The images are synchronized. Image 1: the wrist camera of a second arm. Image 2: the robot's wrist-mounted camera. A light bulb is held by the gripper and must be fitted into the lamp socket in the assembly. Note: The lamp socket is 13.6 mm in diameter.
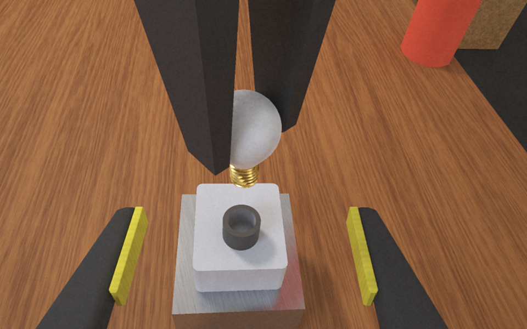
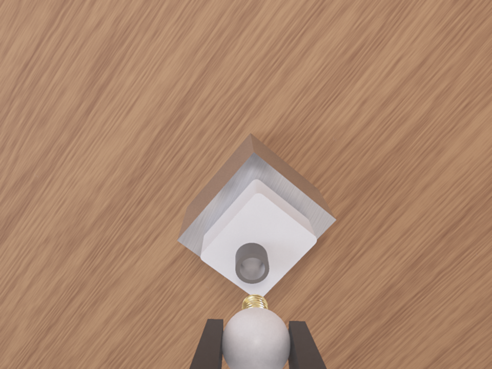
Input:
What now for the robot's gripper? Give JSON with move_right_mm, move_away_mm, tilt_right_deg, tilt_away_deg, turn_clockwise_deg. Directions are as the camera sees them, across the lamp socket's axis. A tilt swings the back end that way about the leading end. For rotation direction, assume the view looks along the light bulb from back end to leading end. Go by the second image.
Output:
{"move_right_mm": 0.1, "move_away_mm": 0.1, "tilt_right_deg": 1, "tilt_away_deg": 3, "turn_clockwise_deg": 0}

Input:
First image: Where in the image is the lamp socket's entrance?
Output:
(241, 220)

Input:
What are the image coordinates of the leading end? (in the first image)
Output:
(244, 177)

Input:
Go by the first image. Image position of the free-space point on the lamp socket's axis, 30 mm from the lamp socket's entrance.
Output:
(244, 181)

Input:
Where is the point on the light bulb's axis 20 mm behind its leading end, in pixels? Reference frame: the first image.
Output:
(243, 143)

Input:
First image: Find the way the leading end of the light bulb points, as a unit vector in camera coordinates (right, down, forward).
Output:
[-0.02, 0.67, 0.74]

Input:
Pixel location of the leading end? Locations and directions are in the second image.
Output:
(254, 304)

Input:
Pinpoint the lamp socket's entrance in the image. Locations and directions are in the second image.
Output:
(252, 269)

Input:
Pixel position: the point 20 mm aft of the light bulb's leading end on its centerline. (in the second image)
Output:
(255, 331)

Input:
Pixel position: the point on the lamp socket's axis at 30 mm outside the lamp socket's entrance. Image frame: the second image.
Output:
(254, 301)

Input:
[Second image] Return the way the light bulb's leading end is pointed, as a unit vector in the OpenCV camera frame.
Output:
[0.00, -0.27, 0.96]

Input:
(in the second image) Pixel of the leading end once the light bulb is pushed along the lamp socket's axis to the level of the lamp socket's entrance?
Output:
(252, 268)

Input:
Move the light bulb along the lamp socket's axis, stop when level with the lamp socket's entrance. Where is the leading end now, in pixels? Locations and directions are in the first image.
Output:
(241, 220)
